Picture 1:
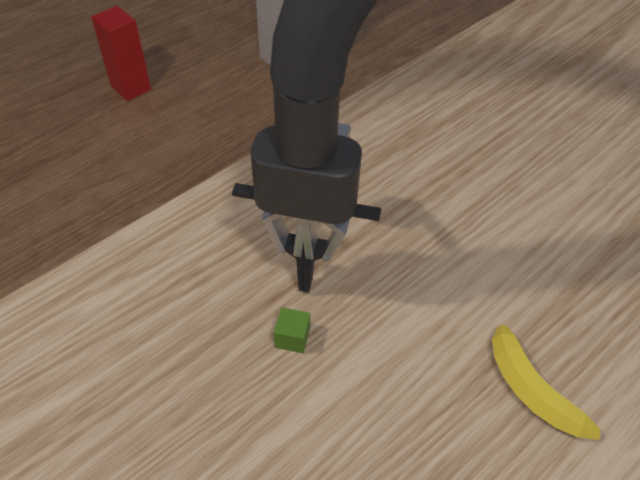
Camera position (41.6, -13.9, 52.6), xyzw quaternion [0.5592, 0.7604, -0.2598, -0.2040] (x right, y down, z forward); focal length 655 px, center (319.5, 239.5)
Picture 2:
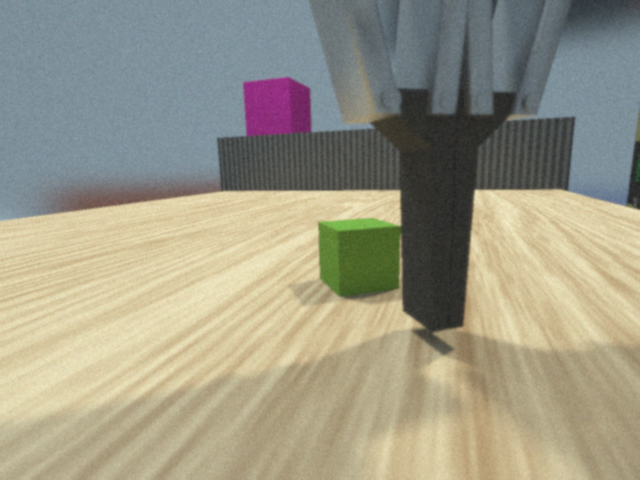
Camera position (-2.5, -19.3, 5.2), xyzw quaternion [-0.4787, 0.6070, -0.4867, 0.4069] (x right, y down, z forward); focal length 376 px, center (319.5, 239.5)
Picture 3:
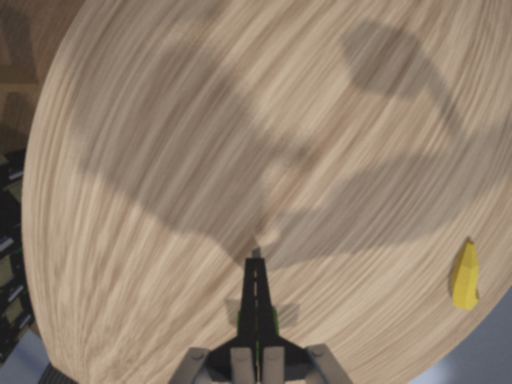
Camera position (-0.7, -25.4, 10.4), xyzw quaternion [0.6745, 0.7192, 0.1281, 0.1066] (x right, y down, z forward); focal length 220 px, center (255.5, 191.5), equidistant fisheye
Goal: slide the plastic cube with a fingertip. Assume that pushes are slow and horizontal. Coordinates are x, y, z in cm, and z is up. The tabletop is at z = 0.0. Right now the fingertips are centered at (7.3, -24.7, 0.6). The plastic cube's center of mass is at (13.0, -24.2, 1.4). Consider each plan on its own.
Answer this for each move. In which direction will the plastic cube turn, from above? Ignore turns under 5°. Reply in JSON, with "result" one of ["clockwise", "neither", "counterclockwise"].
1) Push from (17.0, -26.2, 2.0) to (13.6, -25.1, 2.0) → {"result": "clockwise"}
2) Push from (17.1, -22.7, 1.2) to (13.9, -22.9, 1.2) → {"result": "counterclockwise"}
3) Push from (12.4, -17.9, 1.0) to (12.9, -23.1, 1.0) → {"result": "neither"}
